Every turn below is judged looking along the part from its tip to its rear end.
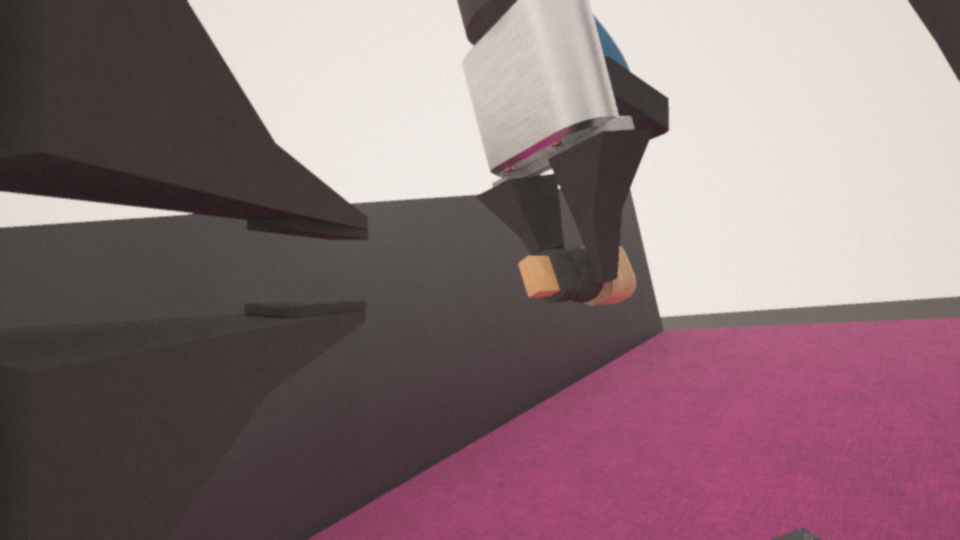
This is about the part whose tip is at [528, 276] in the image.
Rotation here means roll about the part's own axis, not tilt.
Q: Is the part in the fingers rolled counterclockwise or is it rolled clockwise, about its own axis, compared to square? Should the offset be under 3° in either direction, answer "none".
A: Counterclockwise
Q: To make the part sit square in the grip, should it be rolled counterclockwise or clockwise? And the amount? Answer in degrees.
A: Clockwise, 17°
